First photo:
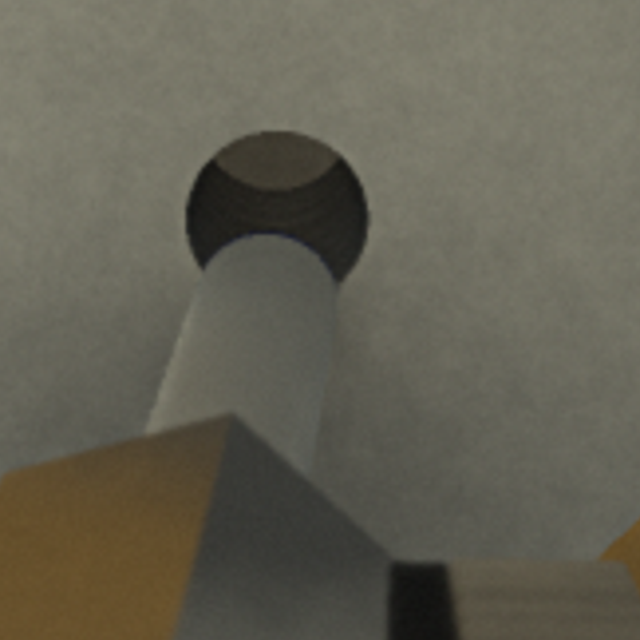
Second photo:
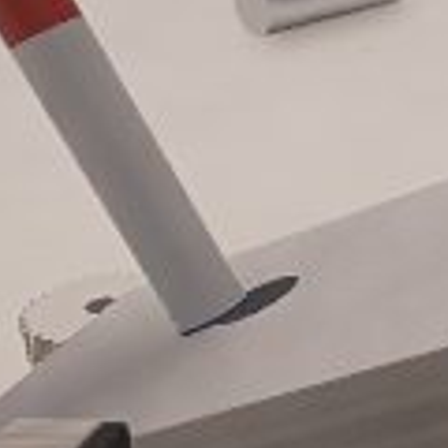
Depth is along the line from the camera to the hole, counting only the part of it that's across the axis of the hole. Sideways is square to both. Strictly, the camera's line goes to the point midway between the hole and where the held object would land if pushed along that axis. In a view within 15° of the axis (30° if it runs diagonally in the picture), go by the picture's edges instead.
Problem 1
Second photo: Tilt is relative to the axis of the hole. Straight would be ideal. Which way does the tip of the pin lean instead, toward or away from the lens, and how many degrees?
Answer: Toward the lens, 4°
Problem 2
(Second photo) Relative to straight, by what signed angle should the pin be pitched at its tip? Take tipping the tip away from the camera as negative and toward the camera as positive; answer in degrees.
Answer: -4°
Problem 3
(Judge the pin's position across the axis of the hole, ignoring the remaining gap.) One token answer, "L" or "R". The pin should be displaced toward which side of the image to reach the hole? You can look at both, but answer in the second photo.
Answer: R
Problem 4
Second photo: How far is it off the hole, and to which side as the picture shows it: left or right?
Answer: 5.3 mm to the left
